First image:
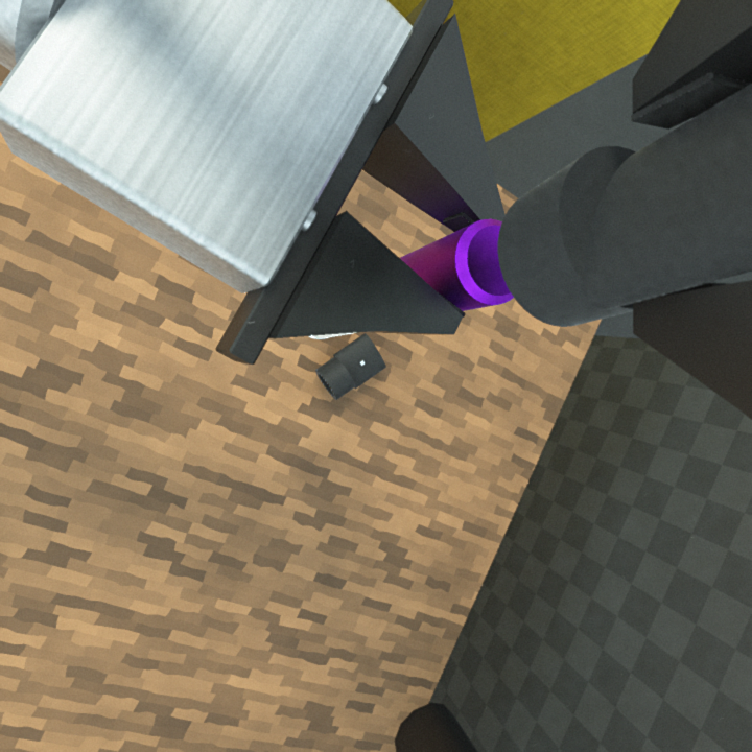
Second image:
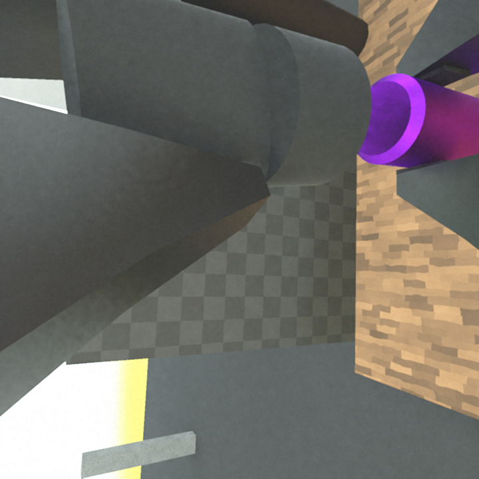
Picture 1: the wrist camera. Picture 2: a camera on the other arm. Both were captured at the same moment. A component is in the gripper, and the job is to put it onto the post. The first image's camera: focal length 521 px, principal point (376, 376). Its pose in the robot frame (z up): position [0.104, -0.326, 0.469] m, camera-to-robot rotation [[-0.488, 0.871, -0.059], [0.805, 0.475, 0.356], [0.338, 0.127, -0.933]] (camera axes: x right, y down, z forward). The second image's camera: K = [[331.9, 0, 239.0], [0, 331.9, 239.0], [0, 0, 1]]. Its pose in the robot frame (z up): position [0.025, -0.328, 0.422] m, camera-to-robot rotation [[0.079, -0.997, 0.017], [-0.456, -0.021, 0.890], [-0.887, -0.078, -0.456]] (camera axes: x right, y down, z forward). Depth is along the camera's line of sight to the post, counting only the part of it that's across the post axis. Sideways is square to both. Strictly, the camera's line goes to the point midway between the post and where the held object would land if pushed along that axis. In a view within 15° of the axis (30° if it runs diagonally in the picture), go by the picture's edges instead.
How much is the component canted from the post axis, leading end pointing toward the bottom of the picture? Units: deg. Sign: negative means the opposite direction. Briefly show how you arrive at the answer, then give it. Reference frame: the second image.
Leading end at (315, 119)
50 mm back along its center line: (79, 93)
If it were straight, that would be at (75, 75)
The difference has a component of 16.4 px toward the bottom of the picture
At about 6.94 px/mm, that's 16.4 / 6.94 = 2.4 mm
Its rear end leans asin(2.4 / 50) = 3° that way, so its leading end points toward the top of the picture
Final answer: -3
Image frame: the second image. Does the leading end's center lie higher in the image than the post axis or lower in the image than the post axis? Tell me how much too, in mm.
lower, 2.6 mm
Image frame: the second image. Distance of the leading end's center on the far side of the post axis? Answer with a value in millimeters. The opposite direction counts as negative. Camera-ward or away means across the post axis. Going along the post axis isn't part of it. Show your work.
The second image: leading end at (315, 119), post at (378, 119)
The first image: leading end at (557, 257), post at (497, 260)
Let g be the gap along the axis, d the offset away from the second image's camera, and s the offset downward in the second image
s ≈ 2.6 mm
In the second image it looks 13.4 mm out along the axis: 0.66 g + 0.75 d - 0.02 s = 13.4
In the first image it looks 3.3 mm across the axis (down is positive): 0.95 d - 0.32 s = 3.3
Solving: g = 15.4 mm, d = 4.3 mm
Final answer: 4.3
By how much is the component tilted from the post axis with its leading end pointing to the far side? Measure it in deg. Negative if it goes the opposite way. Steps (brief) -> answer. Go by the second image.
Leading end at (315, 119)
50 mm back along its center line: (79, 93)
If it were straight, that would be at (75, 75)
The difference has a component of 2.4 px to the near side
At about 0.51 px/mm, that's 2.4 / 0.51 = 4.7 mm
Its rear end leans asin(4.7 / 50) = 5° that way, so its leading end points to the far side
Final answer: 5
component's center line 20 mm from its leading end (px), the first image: (631, 224)
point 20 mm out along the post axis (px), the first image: (554, 242)
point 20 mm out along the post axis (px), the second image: (314, 106)
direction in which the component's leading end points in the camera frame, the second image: [0.84, -0.11, 0.53]
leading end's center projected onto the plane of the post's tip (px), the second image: (361, 127)
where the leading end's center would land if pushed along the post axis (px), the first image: (513, 269)
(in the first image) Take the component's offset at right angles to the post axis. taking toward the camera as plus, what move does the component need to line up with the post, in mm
+3.9 mm
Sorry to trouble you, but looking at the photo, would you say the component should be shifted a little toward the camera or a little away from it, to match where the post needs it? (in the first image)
toward
